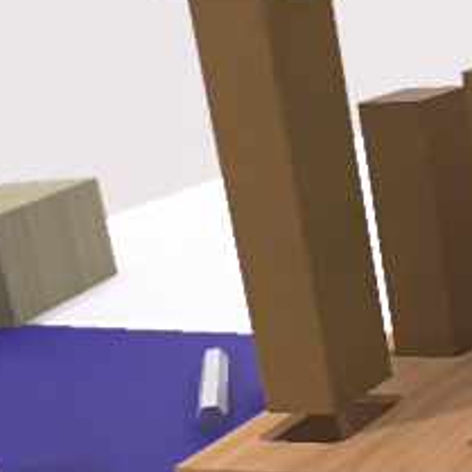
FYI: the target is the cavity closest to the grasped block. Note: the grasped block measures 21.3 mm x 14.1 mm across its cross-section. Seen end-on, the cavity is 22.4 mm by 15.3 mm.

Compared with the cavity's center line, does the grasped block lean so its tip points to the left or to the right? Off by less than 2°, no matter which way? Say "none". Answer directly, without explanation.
none
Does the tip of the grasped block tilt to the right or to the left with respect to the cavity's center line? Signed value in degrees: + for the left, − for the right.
0
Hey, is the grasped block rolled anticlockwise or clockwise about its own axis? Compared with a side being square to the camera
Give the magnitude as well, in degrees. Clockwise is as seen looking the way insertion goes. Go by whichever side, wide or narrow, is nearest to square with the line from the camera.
clockwise, 33°
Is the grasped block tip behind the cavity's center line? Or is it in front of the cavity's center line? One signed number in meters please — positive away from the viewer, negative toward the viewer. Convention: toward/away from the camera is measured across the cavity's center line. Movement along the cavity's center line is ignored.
-0.0003
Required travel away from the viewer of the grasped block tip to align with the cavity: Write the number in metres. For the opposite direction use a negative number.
0.0003
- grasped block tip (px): x=331, y=393
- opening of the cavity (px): x=333, y=416
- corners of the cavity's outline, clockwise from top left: x=261, y=438, x=327, y=395, x=400, y=396, x=339, y=441
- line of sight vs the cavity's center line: 72°
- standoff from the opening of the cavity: 0.0045 m
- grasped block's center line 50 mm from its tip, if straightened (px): x=282, y=108
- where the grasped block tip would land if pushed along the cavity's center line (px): x=335, y=417
